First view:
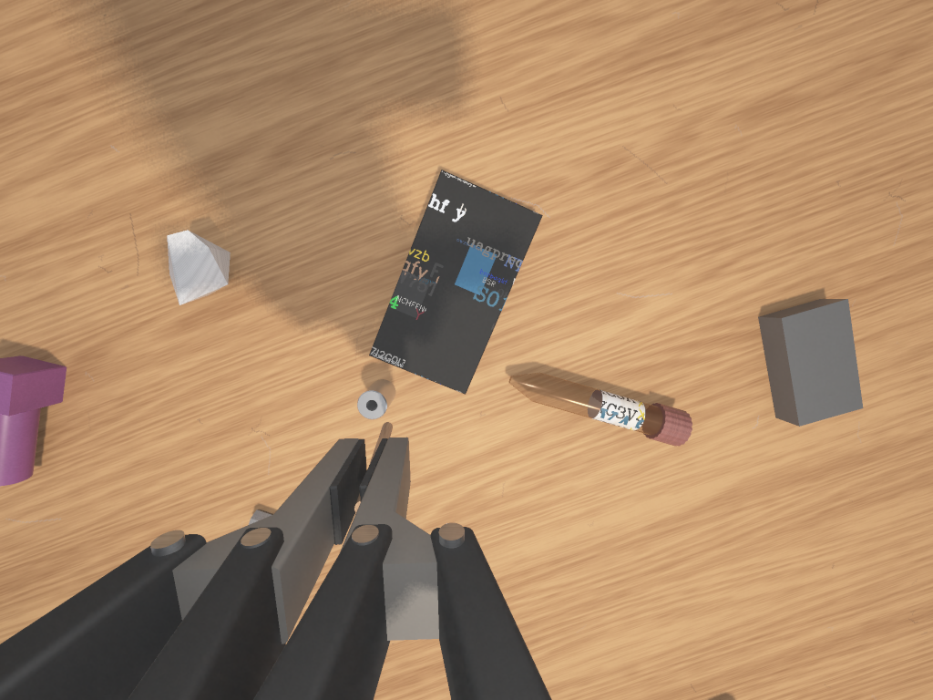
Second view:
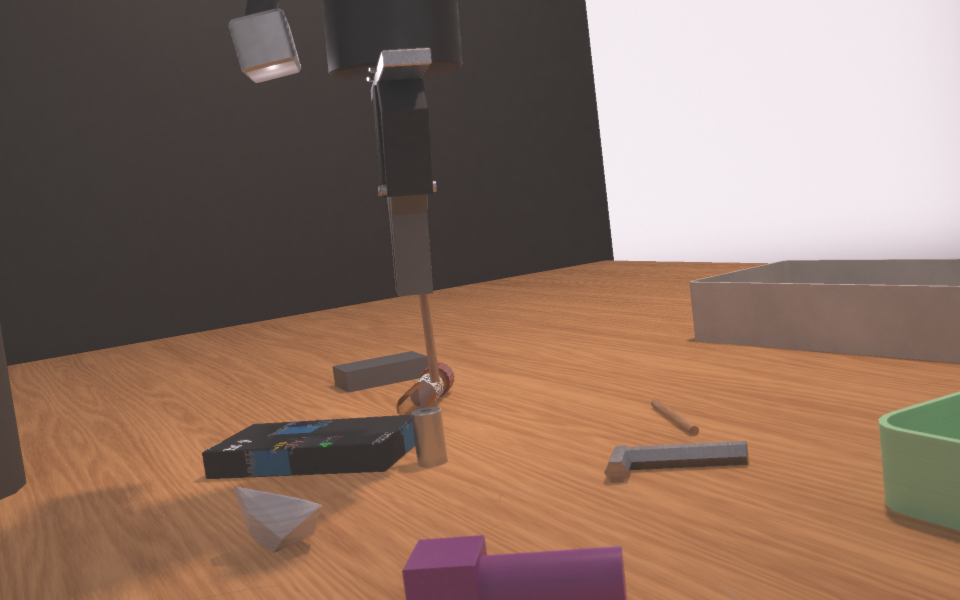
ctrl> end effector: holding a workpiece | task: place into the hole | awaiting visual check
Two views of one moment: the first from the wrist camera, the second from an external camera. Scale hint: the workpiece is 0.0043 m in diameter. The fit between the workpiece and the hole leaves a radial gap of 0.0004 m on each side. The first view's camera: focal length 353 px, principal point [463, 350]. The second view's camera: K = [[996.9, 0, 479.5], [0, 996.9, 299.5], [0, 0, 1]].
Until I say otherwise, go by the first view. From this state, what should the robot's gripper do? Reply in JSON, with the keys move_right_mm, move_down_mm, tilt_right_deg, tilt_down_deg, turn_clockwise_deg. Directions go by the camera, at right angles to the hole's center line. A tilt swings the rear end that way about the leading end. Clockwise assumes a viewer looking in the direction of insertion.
{"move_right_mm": -8.9, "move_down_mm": -6.4, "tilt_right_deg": -5, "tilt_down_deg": 0, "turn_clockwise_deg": 0}
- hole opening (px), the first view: [371, 405]
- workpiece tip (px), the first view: [387, 426]
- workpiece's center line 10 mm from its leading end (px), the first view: [384, 435]
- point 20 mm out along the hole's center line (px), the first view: [359, 420]
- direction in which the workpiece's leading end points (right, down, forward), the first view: [-0.11, -0.14, 0.98]
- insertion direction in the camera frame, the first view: [-0.02, -0.14, 0.99]
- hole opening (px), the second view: [425, 410]
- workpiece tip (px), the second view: [435, 382]
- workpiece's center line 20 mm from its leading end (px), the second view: [429, 338]
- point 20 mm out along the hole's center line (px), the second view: [419, 366]
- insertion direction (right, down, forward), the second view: [0.12, 0.99, 0.11]
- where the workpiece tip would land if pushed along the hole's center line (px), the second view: [438, 404]
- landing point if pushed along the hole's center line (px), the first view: [391, 418]

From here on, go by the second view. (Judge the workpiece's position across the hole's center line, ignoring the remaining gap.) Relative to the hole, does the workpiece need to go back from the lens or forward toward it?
Forward toward the lens, 9.2 mm.

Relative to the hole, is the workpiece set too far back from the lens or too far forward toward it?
Too far back from the lens, 9.2 mm.
